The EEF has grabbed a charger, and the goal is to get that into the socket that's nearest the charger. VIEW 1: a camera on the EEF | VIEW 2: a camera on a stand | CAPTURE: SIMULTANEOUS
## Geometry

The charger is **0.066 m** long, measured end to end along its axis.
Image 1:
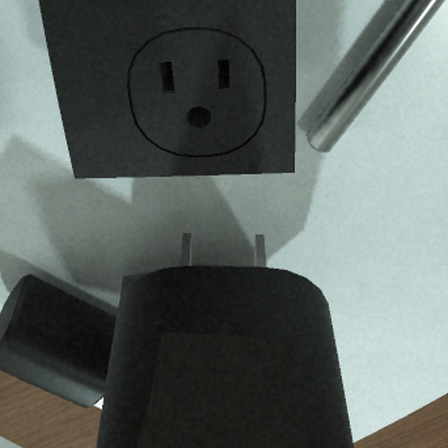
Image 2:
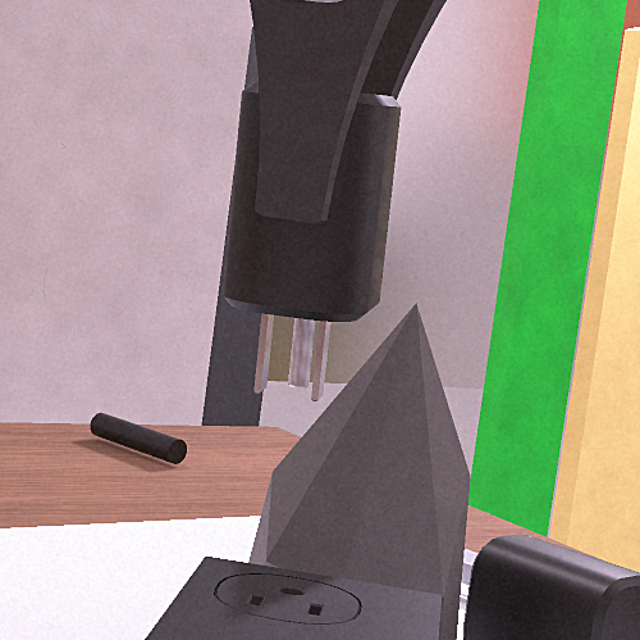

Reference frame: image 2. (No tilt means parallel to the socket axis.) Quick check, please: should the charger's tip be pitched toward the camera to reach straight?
Yes
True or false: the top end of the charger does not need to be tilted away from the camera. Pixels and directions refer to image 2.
False
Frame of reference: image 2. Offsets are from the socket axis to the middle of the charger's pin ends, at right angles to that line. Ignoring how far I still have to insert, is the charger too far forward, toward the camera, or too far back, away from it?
It's too far back.
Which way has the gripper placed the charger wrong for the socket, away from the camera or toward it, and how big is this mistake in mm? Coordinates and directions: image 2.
Away from the camera, 12 mm.
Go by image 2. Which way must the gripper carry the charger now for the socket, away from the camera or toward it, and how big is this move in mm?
Toward the camera, 12 mm.
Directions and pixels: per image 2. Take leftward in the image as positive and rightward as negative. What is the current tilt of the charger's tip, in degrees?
-1.6°
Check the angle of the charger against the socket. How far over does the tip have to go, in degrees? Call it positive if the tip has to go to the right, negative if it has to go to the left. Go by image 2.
-1.6°
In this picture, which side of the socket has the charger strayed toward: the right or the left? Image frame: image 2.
It has strayed toward the left.
